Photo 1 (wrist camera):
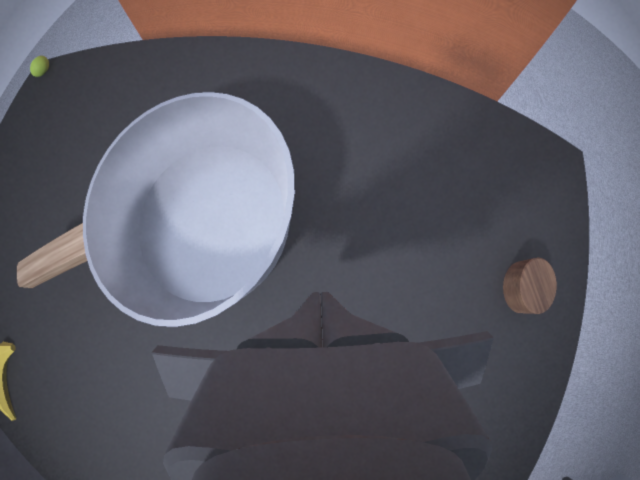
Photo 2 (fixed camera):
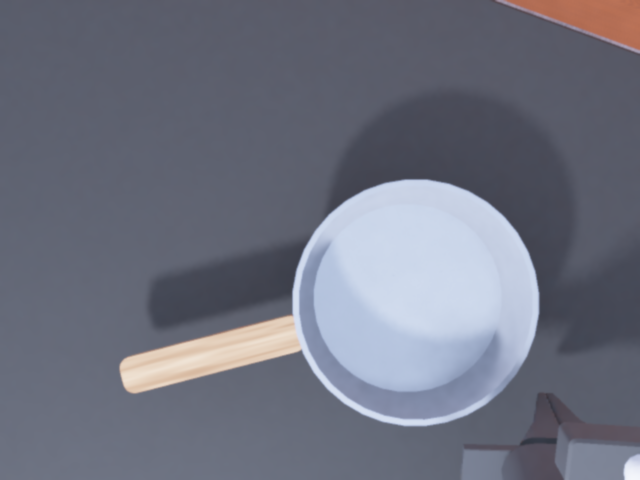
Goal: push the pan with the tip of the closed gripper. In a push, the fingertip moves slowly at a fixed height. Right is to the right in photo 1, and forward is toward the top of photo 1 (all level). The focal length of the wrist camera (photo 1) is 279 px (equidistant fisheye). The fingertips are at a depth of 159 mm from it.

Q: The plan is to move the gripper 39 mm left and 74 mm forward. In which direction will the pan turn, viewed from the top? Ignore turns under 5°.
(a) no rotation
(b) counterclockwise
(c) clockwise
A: b

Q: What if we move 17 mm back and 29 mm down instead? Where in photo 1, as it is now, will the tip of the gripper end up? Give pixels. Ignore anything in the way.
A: [320, 319]

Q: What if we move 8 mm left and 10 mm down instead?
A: [308, 295]

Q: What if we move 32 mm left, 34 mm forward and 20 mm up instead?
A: [260, 230]

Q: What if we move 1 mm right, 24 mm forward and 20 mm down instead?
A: [322, 258]

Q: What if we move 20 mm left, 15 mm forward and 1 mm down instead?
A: [287, 270]
